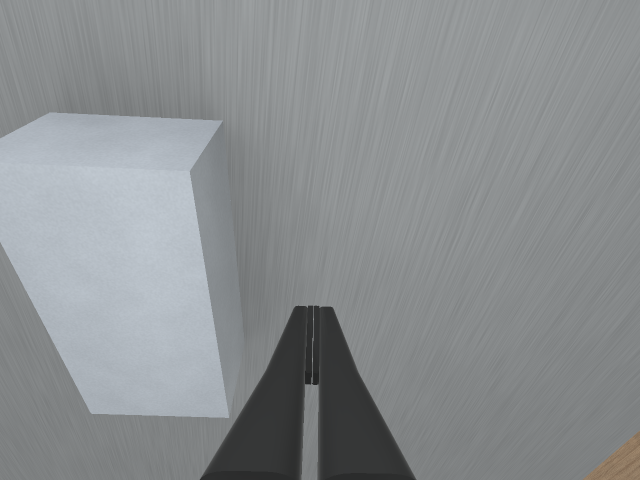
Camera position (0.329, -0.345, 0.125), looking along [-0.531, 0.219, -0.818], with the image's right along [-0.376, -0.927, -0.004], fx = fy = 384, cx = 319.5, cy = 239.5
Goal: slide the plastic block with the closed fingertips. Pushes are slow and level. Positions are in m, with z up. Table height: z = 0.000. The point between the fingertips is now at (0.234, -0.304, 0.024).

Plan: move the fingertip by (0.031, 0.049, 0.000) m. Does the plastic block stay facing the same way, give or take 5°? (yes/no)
yes

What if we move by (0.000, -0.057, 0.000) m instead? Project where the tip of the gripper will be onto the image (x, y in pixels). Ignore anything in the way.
(468, 267)

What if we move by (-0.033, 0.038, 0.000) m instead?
(262, 383)

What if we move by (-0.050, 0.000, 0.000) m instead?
(357, 385)

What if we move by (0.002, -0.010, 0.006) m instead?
(338, 311)

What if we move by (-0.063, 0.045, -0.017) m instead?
(280, 390)

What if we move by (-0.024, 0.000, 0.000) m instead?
(336, 351)

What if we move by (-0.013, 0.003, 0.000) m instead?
(320, 335)
